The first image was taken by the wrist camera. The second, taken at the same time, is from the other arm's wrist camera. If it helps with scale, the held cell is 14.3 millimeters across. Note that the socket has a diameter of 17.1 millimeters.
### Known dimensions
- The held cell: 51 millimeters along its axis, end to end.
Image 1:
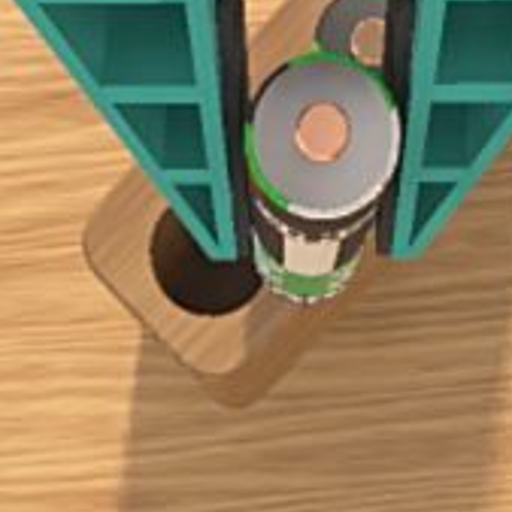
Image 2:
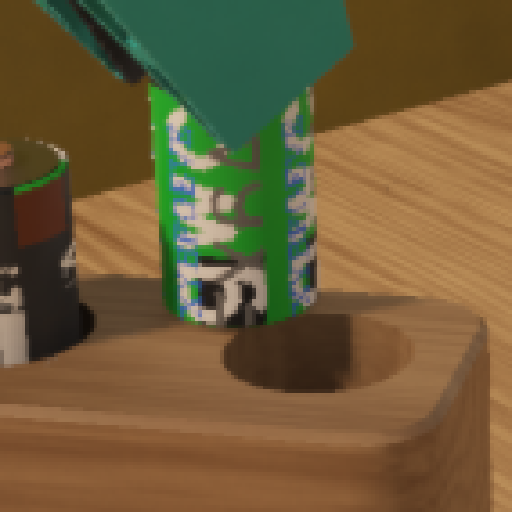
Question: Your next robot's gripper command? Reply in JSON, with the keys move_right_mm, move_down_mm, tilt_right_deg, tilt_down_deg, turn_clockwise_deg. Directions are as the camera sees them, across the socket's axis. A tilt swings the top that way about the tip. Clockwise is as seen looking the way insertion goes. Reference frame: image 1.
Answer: {"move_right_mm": -13.5, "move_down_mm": 0.3, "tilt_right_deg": -1, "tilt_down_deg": 0, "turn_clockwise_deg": 0}
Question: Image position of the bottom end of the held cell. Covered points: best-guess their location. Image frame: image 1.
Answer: (306, 251)
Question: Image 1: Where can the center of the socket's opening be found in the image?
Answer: (209, 254)
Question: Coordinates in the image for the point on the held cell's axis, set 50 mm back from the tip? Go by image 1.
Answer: (322, 135)
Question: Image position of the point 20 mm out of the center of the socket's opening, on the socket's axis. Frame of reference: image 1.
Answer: (197, 218)
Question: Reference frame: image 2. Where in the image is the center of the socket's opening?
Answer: (317, 352)
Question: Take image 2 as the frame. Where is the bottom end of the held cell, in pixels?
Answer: (241, 299)
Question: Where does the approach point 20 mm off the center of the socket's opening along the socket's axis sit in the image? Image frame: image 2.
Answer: (308, 138)
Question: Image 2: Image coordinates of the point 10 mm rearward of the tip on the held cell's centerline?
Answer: (236, 197)
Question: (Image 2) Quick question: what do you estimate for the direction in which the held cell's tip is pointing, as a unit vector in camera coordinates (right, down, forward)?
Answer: [0.02, 0.92, 0.38]
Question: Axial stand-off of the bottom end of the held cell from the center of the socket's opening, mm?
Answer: 0.4 mm
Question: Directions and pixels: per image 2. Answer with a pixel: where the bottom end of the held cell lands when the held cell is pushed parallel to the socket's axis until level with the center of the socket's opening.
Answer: (241, 303)
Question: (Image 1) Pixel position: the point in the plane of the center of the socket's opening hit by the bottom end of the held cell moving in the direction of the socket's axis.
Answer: (306, 251)
